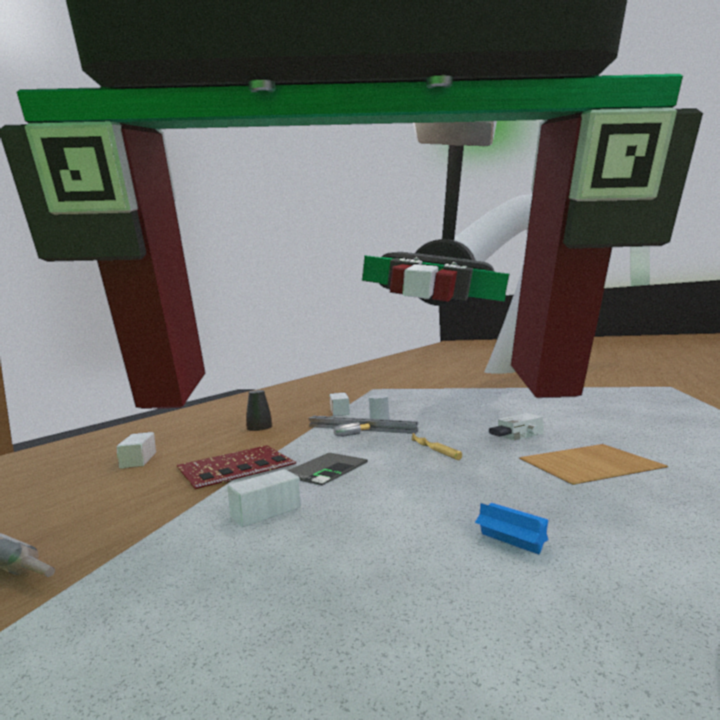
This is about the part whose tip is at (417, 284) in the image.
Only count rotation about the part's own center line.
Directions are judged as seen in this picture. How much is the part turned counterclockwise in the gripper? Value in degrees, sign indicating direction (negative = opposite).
3
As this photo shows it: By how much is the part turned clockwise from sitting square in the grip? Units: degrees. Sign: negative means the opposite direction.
-3
